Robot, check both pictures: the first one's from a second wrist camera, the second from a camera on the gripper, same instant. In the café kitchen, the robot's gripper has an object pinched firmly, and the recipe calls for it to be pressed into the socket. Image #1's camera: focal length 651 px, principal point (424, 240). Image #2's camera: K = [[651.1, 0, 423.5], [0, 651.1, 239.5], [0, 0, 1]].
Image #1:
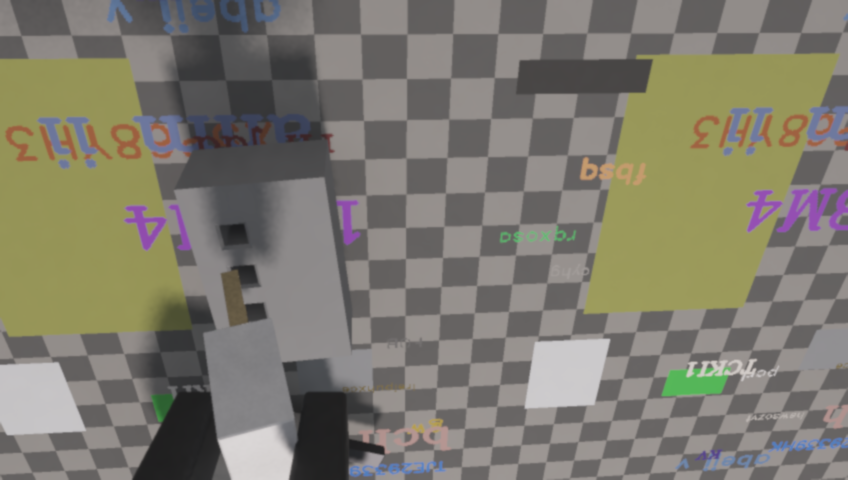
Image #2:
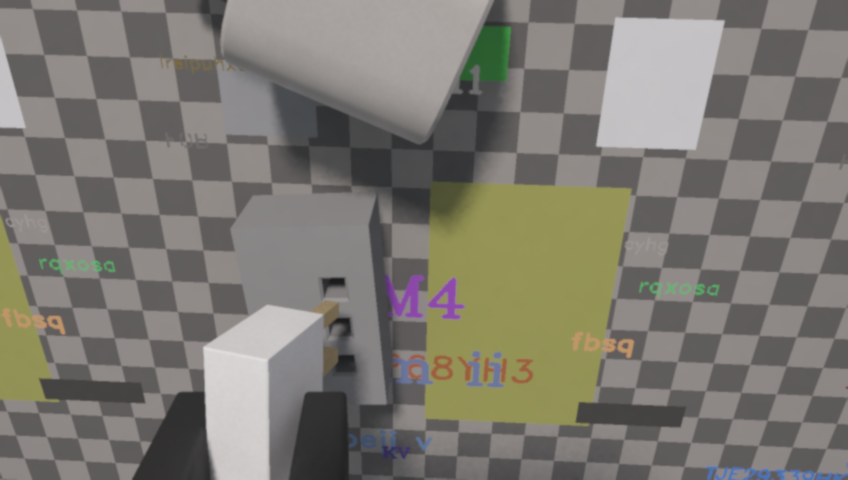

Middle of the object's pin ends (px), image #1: (237, 310)
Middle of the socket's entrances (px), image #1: (244, 276)
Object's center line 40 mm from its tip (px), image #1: (267, 469)
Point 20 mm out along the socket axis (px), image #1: (231, 331)
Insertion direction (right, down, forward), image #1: [-0.08, -0.56, 0.83]
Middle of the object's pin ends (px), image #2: (331, 354)
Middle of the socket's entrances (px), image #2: (339, 328)
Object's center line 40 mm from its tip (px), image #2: (241, 441)
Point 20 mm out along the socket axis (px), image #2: (325, 379)
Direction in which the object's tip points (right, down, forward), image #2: [0.29, -0.24, 0.93]
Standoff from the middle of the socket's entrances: 11.8 mm
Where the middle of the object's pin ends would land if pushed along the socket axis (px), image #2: (338, 326)
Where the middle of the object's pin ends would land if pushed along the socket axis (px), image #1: (245, 279)
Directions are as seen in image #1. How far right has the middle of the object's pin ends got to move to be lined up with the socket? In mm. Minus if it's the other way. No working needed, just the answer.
-0.4
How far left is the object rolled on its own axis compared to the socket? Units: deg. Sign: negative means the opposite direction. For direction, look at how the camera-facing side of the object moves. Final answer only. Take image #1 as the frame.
-4
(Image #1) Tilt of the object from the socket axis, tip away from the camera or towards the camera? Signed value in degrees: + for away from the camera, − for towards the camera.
-8
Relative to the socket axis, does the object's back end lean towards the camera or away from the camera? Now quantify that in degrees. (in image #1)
Away, 8 degrees
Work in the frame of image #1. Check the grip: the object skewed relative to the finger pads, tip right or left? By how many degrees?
Left, 18 degrees
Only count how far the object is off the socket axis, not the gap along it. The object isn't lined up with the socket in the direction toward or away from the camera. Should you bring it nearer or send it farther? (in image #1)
Nearer
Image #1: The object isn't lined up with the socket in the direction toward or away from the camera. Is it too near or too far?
Too far
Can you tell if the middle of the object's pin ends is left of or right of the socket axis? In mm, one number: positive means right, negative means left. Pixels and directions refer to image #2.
-0.3
